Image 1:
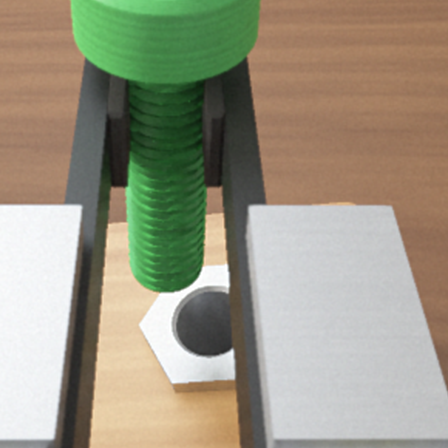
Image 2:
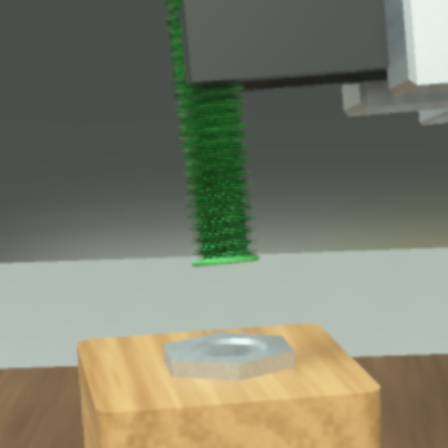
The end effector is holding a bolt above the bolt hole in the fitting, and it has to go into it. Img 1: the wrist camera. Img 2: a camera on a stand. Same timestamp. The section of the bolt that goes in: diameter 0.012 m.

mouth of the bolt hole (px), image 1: (211, 319)
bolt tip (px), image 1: (166, 263)
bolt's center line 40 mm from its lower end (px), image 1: (166, 62)
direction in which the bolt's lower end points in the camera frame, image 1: [0.00, 0.81, 0.58]
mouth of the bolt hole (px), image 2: (228, 347)
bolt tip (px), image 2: (226, 263)
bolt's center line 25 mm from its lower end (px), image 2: (210, 111)
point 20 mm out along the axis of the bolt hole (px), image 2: (222, 231)
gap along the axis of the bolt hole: 15 mm
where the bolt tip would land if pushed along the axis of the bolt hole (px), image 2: (229, 353)
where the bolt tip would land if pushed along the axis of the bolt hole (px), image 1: (184, 319)

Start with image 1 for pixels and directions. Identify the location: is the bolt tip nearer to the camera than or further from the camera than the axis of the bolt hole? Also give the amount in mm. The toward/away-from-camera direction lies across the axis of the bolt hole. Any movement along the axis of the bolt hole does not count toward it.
further, 2 mm

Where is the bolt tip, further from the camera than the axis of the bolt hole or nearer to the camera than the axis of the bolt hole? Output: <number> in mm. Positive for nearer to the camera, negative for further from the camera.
-2

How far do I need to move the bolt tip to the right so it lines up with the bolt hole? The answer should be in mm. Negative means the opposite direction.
4
